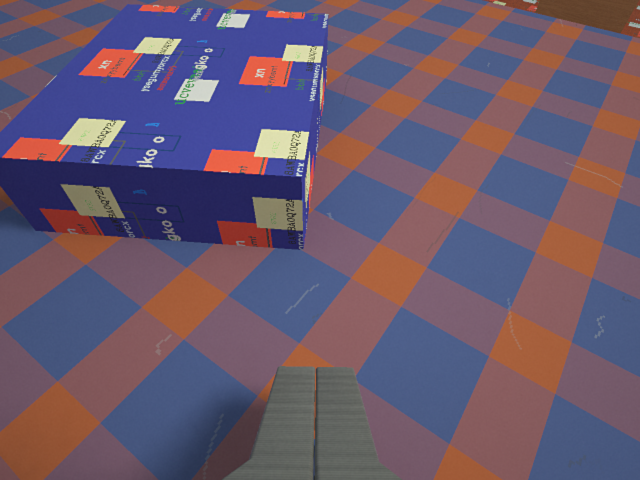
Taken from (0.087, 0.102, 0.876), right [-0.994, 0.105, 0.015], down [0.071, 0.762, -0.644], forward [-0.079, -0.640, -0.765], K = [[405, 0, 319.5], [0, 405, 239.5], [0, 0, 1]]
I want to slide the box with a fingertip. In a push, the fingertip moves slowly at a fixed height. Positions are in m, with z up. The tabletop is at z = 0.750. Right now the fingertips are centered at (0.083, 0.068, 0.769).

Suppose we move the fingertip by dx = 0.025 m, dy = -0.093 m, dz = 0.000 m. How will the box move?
It slides along with almost no turn.

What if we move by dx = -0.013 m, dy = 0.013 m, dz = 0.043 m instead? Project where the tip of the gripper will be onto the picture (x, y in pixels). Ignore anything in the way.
(407, 394)

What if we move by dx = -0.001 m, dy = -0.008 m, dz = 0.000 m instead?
(316, 375)

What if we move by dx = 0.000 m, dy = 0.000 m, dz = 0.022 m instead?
(315, 374)
